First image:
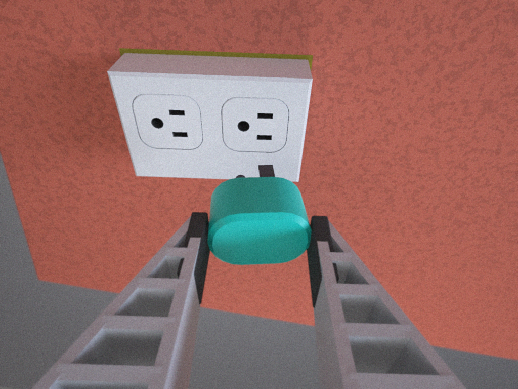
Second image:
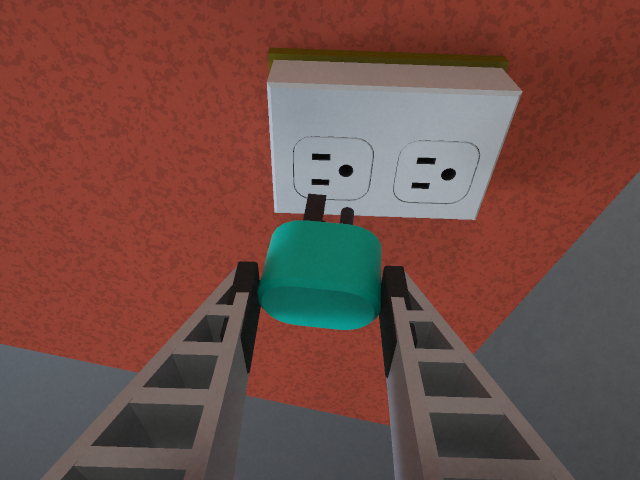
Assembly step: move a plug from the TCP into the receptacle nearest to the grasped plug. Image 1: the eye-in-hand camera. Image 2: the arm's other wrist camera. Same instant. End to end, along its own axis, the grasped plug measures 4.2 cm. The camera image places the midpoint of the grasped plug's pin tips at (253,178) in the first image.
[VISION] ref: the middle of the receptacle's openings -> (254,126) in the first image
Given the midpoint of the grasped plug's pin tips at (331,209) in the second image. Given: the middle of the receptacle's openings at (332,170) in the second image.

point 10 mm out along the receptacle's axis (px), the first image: (254,136)
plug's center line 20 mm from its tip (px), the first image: (256,204)
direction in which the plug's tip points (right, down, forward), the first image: [-0.07, -0.57, 0.82]
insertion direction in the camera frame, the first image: [0.02, -0.66, 0.75]
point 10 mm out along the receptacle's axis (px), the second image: (332,183)
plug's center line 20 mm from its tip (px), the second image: (325,251)
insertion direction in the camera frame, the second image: [0.02, -0.67, 0.75]
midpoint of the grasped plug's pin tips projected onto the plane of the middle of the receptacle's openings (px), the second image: (331,158)
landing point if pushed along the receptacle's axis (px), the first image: (255,136)
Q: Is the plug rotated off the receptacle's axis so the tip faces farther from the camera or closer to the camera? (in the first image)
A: farther
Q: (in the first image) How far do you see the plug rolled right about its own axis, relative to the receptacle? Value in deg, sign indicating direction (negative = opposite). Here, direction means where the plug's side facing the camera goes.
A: 0
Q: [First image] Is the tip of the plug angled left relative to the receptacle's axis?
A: yes
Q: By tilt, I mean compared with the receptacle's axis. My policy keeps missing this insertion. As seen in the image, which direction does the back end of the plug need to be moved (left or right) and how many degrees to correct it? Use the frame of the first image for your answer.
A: Left, 5 degrees
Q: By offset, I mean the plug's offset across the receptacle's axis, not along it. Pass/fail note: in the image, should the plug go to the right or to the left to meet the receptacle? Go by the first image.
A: To the left
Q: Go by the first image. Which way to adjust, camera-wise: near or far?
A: Near.
